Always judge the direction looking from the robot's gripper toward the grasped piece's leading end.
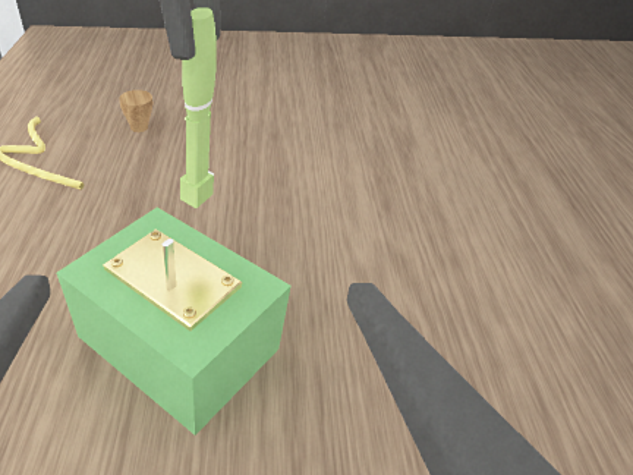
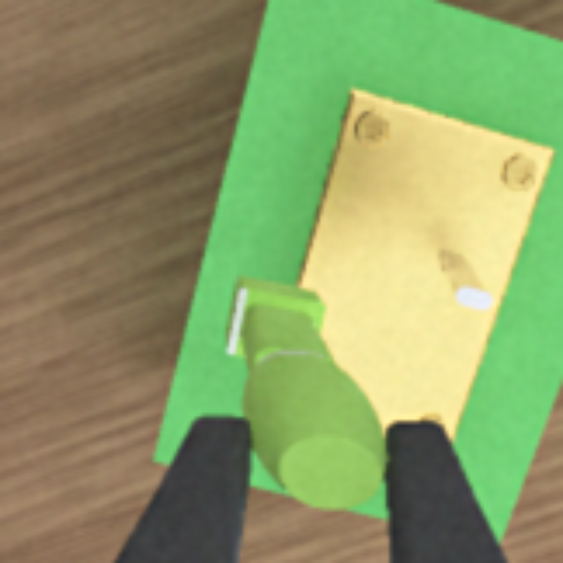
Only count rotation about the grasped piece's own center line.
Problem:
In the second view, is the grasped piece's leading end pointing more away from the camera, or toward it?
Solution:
Away
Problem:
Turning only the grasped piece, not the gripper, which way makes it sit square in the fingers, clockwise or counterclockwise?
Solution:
Counterclockwise
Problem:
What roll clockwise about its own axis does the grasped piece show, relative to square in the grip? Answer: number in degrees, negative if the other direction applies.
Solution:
11
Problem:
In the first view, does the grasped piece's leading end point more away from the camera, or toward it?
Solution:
Away
